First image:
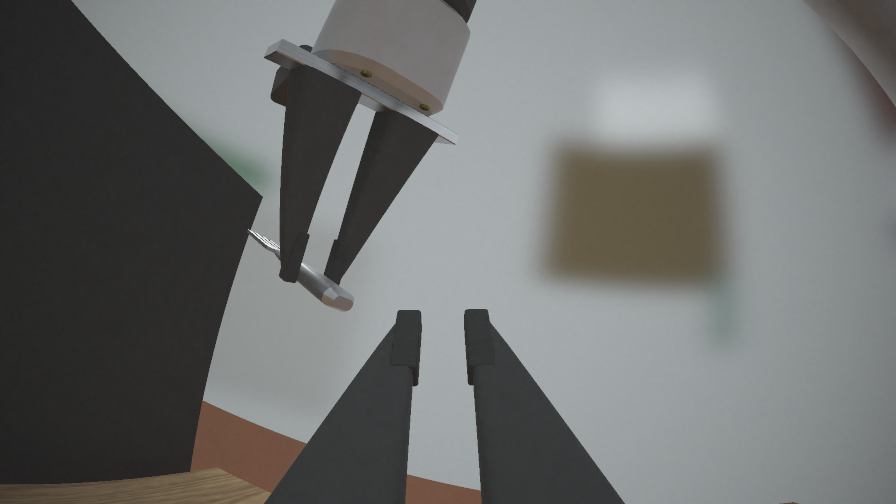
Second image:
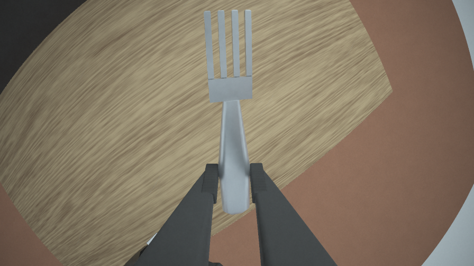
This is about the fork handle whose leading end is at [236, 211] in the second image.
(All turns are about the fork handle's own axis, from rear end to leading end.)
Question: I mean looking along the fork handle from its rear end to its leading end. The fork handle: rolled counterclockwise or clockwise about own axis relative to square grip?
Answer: Counterclockwise

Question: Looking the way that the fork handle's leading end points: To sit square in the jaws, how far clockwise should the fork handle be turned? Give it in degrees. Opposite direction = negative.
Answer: +12

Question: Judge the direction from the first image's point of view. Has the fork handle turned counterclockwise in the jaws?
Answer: No
